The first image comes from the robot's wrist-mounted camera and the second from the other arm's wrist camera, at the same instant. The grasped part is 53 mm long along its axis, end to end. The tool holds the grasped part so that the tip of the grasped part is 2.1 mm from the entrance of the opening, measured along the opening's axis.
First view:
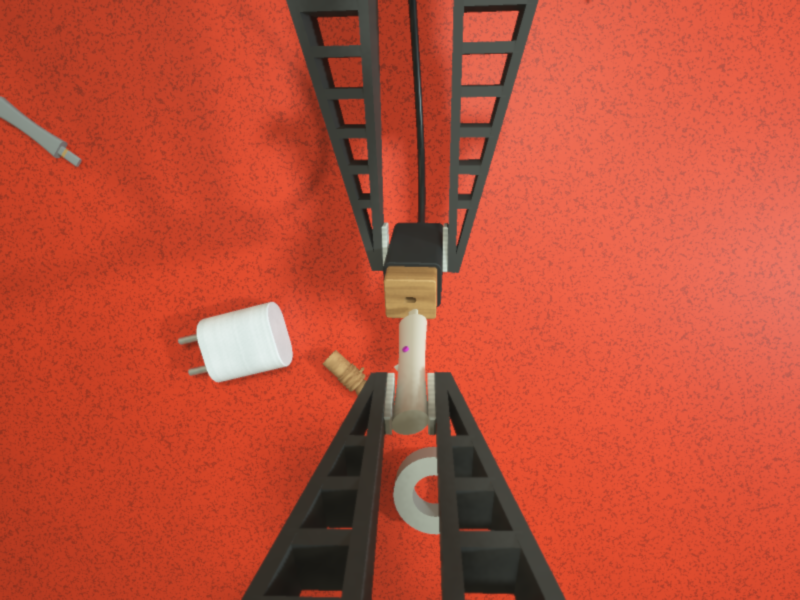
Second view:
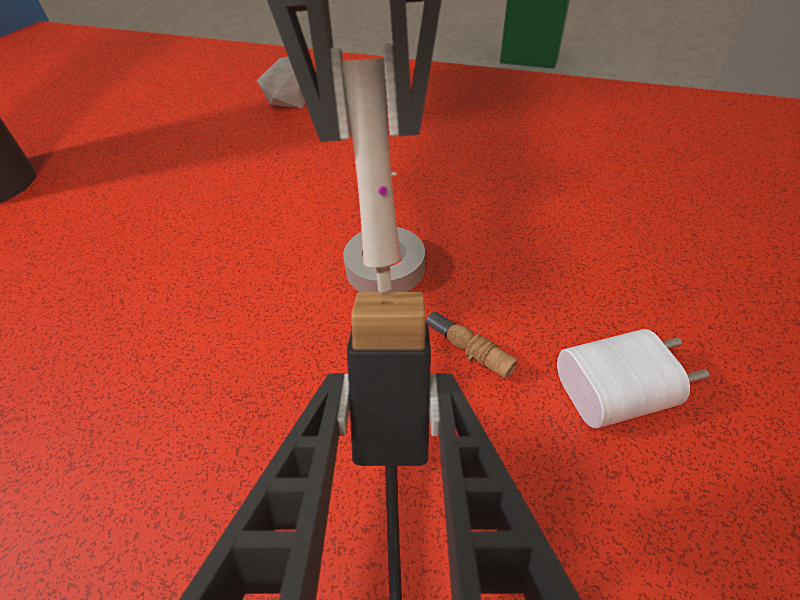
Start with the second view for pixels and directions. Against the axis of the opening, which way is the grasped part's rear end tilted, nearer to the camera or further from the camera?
nearer
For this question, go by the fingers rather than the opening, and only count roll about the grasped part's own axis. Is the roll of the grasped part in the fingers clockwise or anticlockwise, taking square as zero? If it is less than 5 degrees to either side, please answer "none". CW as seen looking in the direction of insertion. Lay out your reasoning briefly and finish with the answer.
Across its tip, its midline runs from x=378, y=291 to x=391, y=287
Square in the fingers, that would run from x=378, y=290 to x=392, y=289
So it's rolled about 31° anticlockwise
Final answer: anticlockwise
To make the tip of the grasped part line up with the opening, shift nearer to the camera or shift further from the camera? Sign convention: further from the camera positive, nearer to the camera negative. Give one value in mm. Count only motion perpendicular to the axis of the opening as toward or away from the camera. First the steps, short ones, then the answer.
The second view: tip at x=385, y=289, opening at x=389, y=302
The first view: tip at x=413, y=312, opening at x=410, y=300
Let g be the gap along the axis, d the offset away from the second view's camera, and s the offset to the right in the second view
s ≈ -1.0 mm
In the second view it looks 3.3 mm out along the axis: 0.92 g + 0.38 d = 3.3
In the first view it looks 3.9 mm out along the axis: 0.56 g + 0.82 d + 0.16 s = 3.9
Solving: g = 2.1 mm, d = 3.5 mm
Final answer: -3.5
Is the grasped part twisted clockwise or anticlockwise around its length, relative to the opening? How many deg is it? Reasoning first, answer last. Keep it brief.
Across its tip, its midline runs from x=378, y=291 to x=391, y=287
Matched to the opening, that would run from x=378, y=290 to x=392, y=289
So it's rolled about 31° anticlockwise
Final answer: 31 degrees anticlockwise
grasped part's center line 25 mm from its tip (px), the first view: x=411, y=355
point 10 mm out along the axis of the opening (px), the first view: x=407, y=317
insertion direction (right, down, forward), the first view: [0.10, -0.54, 0.83]
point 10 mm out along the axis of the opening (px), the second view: x=388, y=264
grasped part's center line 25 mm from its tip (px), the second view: x=376, y=192
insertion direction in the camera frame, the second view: [0.00, 0.93, 0.37]
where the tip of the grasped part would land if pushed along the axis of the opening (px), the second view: x=385, y=297
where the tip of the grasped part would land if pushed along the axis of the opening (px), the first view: x=413, y=308
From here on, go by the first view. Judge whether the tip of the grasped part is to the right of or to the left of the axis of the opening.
right
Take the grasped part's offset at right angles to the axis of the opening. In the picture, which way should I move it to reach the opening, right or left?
left
